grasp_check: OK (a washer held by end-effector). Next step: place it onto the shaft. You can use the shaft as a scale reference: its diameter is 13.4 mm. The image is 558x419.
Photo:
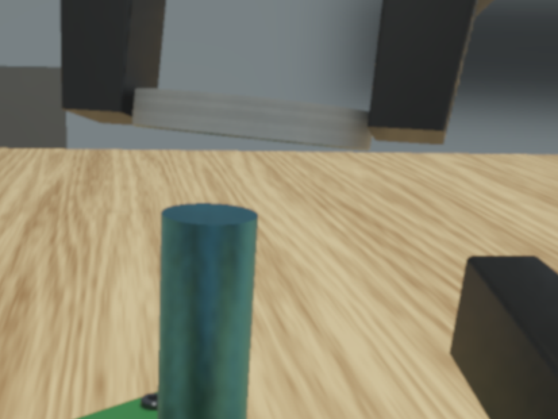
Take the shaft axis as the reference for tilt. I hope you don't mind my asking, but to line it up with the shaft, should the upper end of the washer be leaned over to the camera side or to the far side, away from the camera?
Camera side

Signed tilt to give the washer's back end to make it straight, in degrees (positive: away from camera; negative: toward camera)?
-7.4°

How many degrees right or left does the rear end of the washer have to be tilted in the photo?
4.2° left.

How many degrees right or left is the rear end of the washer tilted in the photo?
4.2° right.

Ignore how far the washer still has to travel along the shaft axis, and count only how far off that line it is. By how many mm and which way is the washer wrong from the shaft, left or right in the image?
5.1 mm right

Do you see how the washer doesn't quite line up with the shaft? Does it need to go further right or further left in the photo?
It needs to go further left.

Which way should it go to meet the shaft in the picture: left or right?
Left

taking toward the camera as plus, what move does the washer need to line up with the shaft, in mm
+5.6 mm

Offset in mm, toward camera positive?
-5.6 mm

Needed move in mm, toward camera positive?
5.6 mm
